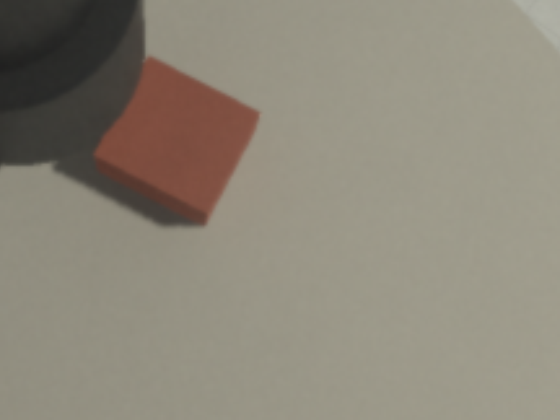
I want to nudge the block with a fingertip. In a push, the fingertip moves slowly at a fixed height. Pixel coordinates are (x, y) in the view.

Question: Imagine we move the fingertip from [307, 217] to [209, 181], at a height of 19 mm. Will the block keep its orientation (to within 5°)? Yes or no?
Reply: No

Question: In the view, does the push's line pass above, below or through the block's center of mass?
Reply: Below it

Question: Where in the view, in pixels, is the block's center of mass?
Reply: [177, 142]

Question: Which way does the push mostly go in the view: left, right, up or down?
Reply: left
